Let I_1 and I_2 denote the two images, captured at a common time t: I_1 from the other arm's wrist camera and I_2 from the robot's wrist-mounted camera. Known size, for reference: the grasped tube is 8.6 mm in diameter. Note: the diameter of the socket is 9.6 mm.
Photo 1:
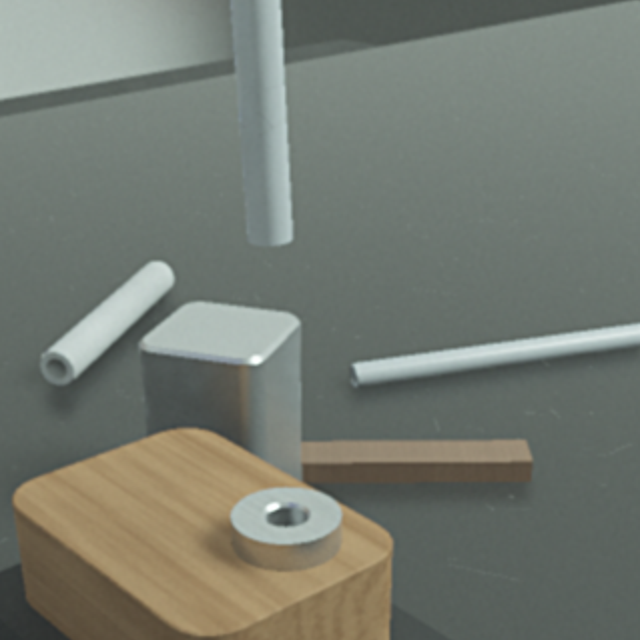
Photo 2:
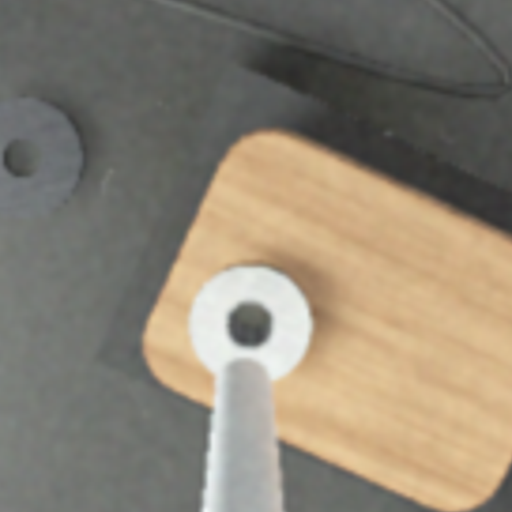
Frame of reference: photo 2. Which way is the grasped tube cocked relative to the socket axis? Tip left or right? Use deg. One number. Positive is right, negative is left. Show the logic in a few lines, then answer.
Tip at [244, 384]
50 mm back along its center line: [243, 473]
If it were straight, that would be at [229, 479]
The difference has a component of 14.1 px right
At about 8.33 px/mm, that's 14.1 / 8.33 = 1.7 mm
Its back end leans asin(1.7 / 50) = 2° that way, so its tip points left
Final answer: -2
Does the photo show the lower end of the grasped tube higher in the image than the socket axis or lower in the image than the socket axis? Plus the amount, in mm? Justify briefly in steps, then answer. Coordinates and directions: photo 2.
Tip at [244, 384], socket at [250, 326]
Gap along the axis ≈ 63.4 mm
Pushed straight in, it lands at [255, 312]
Its miss has a component of 13.4 px up in the image
Scale that way ≈ 4.85 px/mm
Offset = 13.4 / 4.85 = 2.8 mm
Final answer: higher, 2.8 mm
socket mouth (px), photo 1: [286, 514]
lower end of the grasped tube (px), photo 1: [270, 238]
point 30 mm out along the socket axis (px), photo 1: [284, 391]
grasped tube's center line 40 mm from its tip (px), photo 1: [256, 18]
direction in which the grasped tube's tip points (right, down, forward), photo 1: [0.04, 0.86, 0.51]
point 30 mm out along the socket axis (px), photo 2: [245, 356]
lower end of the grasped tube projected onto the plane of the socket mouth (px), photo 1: [276, 519]
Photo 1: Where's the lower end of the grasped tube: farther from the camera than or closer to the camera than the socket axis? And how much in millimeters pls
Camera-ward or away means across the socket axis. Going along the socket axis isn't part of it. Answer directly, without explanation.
closer, 2.0 mm
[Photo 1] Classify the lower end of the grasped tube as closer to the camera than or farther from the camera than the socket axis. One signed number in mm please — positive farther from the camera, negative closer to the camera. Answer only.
-2.0
